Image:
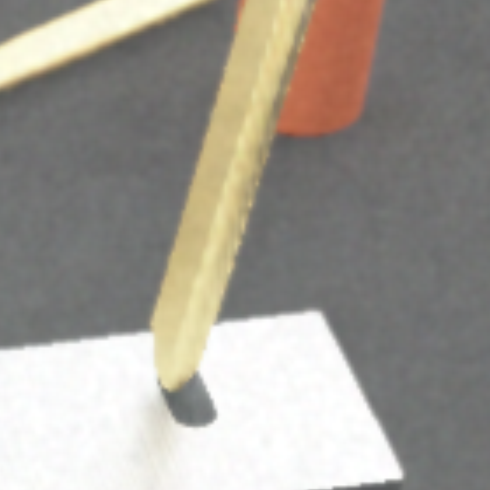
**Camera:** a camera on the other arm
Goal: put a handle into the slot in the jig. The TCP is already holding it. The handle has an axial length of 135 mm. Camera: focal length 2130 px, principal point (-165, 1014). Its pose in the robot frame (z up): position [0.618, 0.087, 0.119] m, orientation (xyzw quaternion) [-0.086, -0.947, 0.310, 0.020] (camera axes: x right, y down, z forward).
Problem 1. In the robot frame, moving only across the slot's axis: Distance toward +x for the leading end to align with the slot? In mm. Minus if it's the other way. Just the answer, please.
-2

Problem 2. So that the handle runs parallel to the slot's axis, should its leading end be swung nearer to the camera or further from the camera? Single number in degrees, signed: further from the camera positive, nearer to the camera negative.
5

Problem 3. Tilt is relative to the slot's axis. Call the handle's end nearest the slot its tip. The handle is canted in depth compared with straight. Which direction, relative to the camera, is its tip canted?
Toward the camera

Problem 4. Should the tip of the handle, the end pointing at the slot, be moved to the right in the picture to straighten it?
Yes

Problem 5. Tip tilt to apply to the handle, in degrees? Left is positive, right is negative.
-8°

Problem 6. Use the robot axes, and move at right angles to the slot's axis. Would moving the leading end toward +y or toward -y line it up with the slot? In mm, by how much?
+y, 2 mm

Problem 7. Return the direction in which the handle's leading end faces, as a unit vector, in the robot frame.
[0.17, 0.04, -0.98]

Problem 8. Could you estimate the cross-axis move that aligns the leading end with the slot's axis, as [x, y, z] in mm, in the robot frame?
[-2.0, 2.0, 0.0]

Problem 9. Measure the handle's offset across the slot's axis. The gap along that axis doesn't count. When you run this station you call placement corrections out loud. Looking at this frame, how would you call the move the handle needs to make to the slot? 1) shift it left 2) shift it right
2

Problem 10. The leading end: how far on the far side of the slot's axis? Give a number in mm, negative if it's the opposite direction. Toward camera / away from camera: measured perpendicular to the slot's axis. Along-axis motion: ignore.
1

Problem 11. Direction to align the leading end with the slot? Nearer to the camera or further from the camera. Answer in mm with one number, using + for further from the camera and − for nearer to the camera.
-1

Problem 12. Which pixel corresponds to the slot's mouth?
(186, 394)

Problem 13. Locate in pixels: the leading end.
(166, 374)

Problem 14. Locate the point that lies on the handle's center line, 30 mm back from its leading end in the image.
(244, 119)

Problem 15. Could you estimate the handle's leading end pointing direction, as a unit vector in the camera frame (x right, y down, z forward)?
[-0.15, 0.64, 0.76]

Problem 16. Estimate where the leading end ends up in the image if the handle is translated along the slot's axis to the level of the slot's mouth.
(164, 385)

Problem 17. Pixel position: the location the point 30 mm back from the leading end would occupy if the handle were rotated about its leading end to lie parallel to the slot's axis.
(199, 126)
